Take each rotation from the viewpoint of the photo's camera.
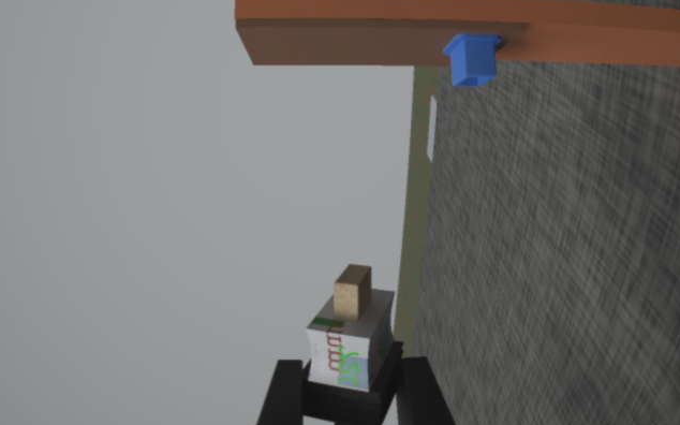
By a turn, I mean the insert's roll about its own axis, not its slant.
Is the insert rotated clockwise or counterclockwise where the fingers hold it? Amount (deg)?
21 deg clockwise
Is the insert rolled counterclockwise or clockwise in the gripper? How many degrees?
21 deg clockwise
